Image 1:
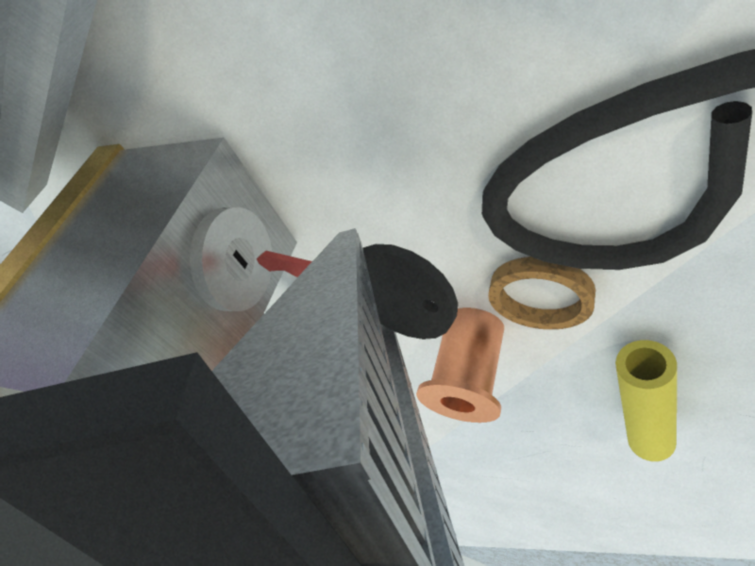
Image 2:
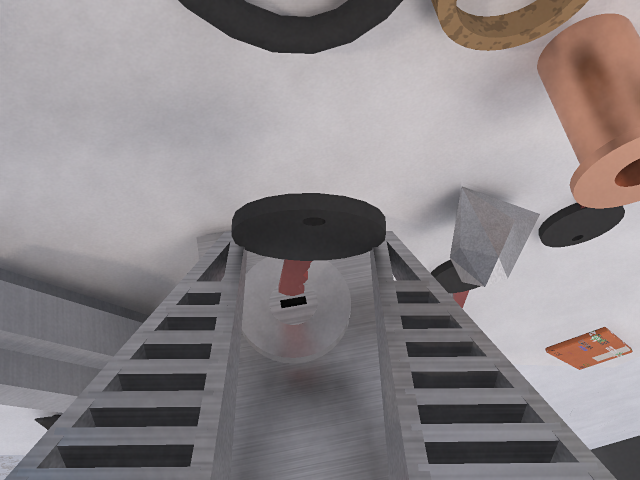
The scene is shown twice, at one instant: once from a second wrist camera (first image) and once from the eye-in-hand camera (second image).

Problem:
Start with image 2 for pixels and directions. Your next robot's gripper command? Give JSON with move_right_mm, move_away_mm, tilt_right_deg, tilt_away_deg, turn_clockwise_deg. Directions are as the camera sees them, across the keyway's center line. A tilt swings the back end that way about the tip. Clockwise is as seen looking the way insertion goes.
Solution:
{"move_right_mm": 0.5, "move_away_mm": 0.3, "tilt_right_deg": -5, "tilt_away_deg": 9, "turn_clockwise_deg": -10}
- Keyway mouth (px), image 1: (240, 259)
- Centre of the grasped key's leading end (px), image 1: (259, 259)
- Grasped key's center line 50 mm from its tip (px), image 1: (423, 299)
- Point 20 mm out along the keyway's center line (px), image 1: (299, 260)
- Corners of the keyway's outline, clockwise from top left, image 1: (235, 249), (248, 263), (244, 269), (232, 255)
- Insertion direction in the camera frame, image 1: [-0.90, -0.03, 0.44]
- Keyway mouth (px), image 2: (293, 302)
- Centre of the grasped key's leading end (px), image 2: (290, 292)
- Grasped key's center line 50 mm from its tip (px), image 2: (312, 218)
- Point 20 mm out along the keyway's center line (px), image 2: (291, 267)
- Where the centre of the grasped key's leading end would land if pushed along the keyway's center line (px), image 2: (291, 303)
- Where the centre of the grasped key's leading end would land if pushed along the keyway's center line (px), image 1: (238, 258)
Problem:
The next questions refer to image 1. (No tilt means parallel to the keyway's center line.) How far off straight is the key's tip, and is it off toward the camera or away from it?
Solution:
3°, away from the camera
